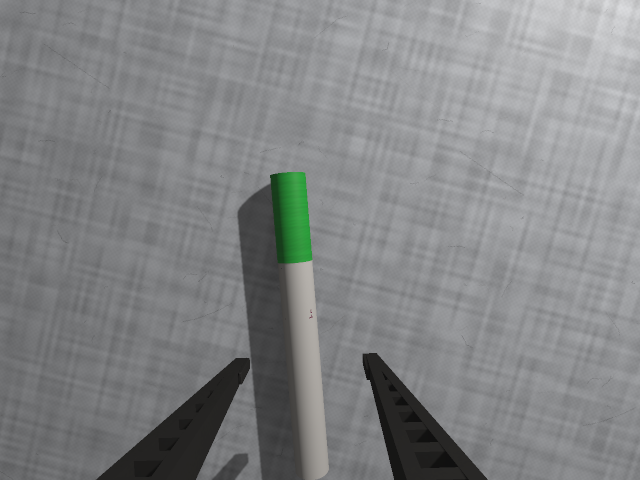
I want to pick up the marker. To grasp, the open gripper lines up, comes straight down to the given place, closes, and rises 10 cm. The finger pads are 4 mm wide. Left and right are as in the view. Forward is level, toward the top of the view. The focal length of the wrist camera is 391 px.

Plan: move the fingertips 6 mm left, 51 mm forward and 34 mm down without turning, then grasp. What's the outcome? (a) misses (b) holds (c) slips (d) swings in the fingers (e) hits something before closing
b

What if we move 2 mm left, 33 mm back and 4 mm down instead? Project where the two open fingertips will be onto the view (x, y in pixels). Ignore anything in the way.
[248, 439] and [357, 435]

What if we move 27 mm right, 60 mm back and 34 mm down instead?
[321, 460] and [411, 458]
